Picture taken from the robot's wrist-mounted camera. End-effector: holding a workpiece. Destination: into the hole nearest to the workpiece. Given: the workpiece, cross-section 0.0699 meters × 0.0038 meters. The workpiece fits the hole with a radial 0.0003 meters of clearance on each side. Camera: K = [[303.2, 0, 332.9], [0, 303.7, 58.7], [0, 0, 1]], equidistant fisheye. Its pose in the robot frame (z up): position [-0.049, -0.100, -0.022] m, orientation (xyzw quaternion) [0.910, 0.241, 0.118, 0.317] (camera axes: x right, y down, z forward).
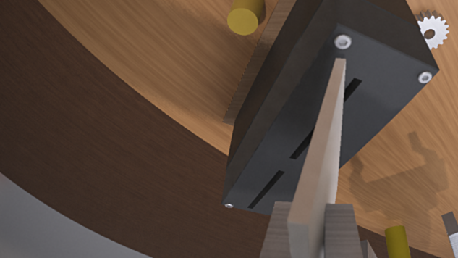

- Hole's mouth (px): (320, 125)
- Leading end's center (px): (336, 133)
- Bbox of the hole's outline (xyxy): [289, 77, 362, 159]
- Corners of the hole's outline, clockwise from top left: (354, 77), (362, 80), (295, 159), (289, 157)
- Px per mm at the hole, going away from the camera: 1.2
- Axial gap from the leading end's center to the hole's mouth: 16.0 mm
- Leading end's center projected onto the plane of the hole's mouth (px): (334, 105)

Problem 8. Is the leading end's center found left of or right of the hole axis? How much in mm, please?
7.2 mm right

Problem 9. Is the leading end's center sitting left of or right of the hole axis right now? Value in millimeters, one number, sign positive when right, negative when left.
7.2

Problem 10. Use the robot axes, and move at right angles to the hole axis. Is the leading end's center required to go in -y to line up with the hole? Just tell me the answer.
Yes

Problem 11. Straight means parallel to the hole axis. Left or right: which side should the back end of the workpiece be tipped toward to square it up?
Right

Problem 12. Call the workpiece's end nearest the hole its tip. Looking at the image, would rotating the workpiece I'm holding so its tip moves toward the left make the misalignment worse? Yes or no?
No

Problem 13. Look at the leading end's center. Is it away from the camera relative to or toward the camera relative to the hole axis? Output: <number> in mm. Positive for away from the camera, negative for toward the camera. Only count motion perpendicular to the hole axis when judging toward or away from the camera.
-14.2

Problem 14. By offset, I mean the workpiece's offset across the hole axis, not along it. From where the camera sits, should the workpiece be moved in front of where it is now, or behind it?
behind

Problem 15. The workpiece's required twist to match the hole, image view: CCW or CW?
CW

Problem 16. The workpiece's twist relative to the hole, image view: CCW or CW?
CCW

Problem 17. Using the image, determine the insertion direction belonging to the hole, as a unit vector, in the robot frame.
[0.00, 0.00, -1.00]

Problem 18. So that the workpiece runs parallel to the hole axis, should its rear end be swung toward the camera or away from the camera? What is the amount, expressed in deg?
17° away

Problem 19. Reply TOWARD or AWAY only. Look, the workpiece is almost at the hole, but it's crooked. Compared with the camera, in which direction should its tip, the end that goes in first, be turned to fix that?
TOWARD

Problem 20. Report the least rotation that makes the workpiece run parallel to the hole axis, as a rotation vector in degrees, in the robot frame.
[9, 18, 0]
